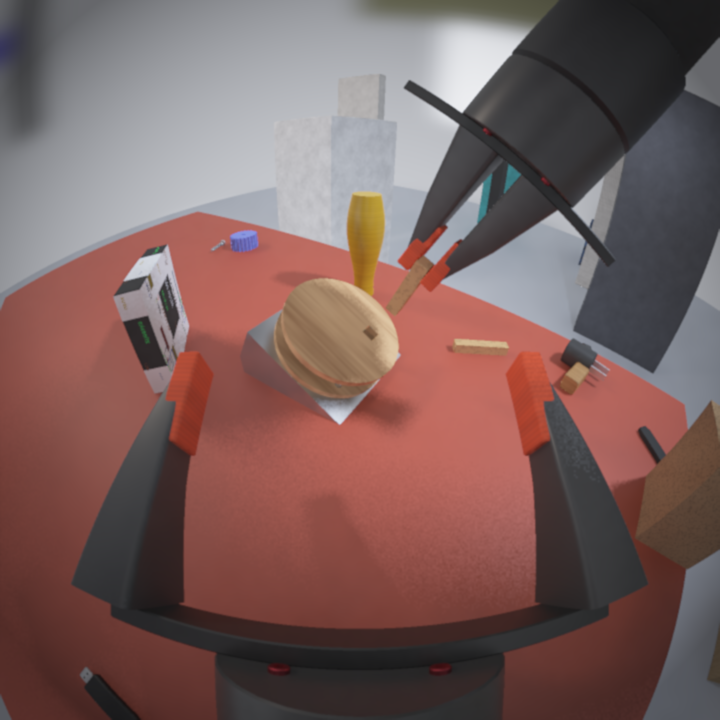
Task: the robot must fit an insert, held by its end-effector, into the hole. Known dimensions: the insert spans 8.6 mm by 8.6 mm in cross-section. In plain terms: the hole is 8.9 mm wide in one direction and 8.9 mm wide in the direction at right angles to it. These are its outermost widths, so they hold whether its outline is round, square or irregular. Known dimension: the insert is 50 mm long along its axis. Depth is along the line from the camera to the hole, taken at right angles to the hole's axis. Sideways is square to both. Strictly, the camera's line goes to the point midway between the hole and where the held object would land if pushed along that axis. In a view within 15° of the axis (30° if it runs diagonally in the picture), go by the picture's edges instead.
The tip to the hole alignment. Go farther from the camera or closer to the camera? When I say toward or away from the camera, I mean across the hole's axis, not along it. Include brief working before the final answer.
Tip at (393, 309), hole at (370, 332)
Gap along the axis ≈ 21.9 mm
Pushed straight in, it lands at (377, 327)
Its miss has a component of 8.8 px farther from the camera
Scale that way ≈ 0.95 px/mm
Offset = 8.8 / 0.95 = 9.3 mm
Answer: closer
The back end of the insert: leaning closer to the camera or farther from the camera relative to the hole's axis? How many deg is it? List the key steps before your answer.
Tip at (393, 309)
50 mm back along its center line: (425, 262)
If it were straight, that would be at (437, 258)
The difference has a component of 8.4 px closer to the camera
At about 0.77 px/mm, that's 8.4 / 0.77 = 10.9 mm
Its back end leans asin(10.9 / 50) = 13° that way, so its tip points farther from the camera
Answer: 13° closer
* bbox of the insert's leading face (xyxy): [385, 301, 401, 316]
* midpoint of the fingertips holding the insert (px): (417, 273)
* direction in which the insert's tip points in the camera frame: [-0.28, 0.40, 0.87]
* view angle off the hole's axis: 47°
